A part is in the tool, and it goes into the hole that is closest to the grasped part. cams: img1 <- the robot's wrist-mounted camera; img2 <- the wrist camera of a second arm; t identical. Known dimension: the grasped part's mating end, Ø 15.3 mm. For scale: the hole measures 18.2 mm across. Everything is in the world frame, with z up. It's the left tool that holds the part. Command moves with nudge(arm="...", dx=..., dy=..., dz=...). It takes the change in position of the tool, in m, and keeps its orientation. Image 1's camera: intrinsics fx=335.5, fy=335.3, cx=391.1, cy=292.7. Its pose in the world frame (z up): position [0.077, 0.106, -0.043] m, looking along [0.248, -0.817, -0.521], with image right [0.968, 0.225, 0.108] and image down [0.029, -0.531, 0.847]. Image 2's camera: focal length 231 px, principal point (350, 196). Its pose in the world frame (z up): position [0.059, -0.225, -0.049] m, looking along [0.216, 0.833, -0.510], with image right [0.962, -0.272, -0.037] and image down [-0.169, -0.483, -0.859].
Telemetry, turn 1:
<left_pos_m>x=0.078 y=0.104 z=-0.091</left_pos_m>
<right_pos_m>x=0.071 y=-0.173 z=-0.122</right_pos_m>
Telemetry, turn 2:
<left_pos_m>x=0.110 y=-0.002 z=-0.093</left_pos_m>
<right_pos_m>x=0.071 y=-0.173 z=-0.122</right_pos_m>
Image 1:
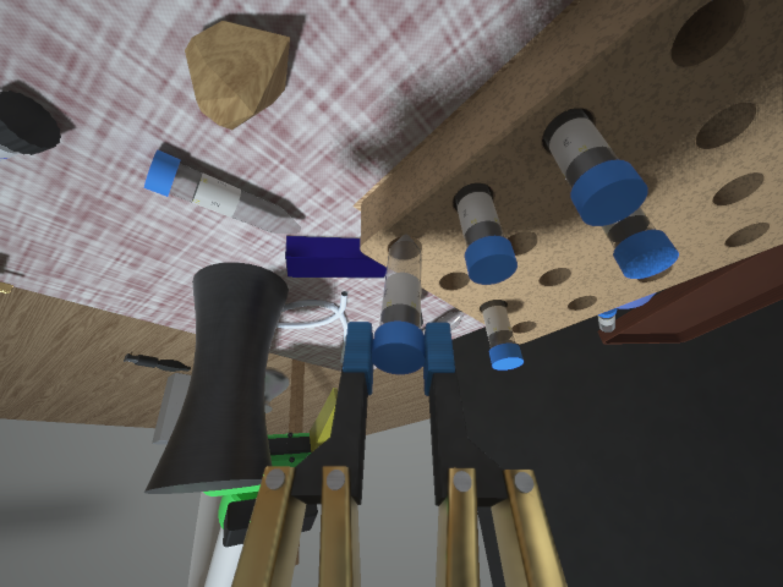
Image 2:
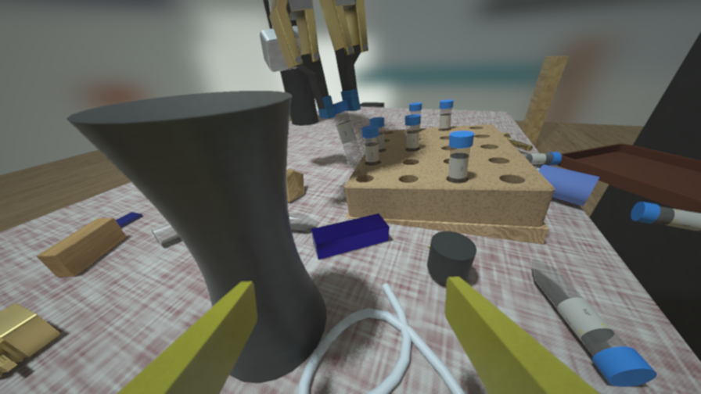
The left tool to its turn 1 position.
nudge(arm="left", dx=-0.032, dy=0.106, dz=0.002)
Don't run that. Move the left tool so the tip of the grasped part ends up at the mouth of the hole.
nudge(arm="left", dx=0.002, dy=-0.010, dz=-0.001)
